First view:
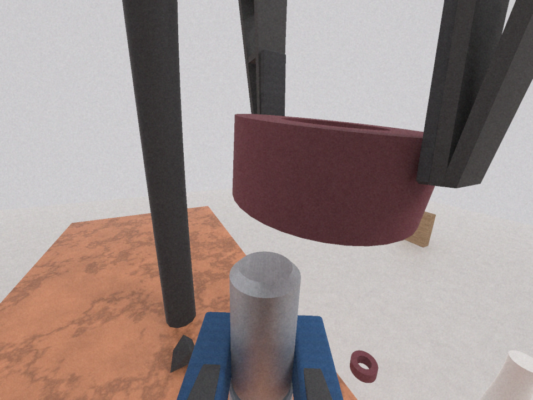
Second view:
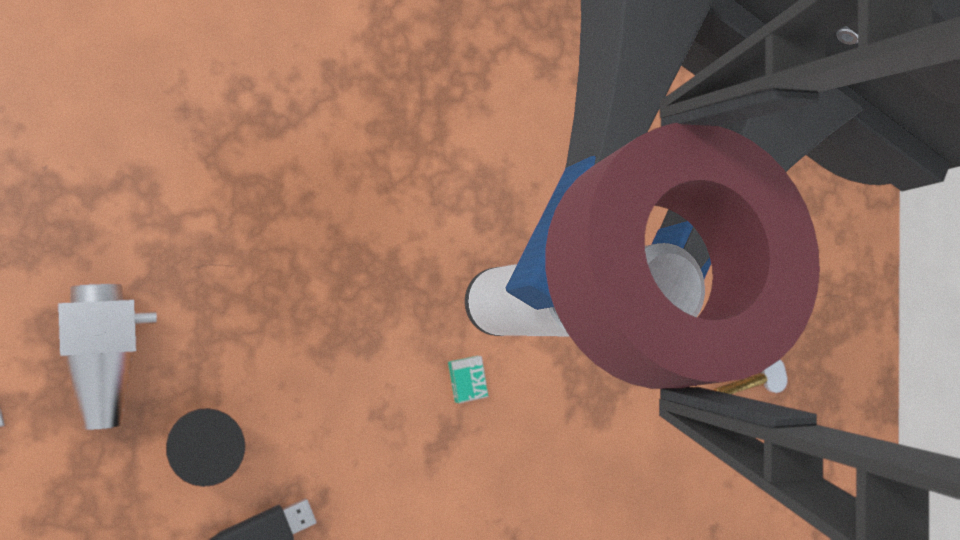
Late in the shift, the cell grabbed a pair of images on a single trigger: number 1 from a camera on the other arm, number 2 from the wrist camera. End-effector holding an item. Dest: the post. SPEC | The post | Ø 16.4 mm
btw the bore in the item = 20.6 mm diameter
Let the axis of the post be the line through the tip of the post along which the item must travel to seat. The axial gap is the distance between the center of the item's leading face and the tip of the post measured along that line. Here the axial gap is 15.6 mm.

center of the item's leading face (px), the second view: (655, 268)
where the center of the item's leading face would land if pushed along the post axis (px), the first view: (312, 258)
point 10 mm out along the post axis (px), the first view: (266, 224)
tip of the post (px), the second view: (670, 288)
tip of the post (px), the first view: (265, 265)

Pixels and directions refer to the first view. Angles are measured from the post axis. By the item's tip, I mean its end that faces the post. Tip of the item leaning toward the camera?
No
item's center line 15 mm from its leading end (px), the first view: (332, 126)
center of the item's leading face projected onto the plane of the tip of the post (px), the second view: (611, 274)

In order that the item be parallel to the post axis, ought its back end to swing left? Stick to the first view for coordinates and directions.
yes

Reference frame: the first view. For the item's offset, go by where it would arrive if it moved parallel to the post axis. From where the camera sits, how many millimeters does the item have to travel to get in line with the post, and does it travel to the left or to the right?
10.8 mm, to the left

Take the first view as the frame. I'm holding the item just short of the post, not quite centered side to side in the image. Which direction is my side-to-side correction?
Leftward.

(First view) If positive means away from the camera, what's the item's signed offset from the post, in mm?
+5.0 mm
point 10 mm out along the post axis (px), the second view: (701, 285)
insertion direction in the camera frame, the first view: [-0.03, 0.96, 0.29]
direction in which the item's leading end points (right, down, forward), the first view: [-0.09, 0.92, 0.39]
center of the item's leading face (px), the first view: (318, 196)
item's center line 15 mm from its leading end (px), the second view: (706, 249)

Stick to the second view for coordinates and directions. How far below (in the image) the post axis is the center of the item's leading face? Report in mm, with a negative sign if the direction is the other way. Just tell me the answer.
-3.5

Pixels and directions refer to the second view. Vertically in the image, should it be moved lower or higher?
Lower

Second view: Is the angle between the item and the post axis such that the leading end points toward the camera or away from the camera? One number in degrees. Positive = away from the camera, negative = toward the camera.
-1

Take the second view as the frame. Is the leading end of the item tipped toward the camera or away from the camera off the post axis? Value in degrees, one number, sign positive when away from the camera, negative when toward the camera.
-1
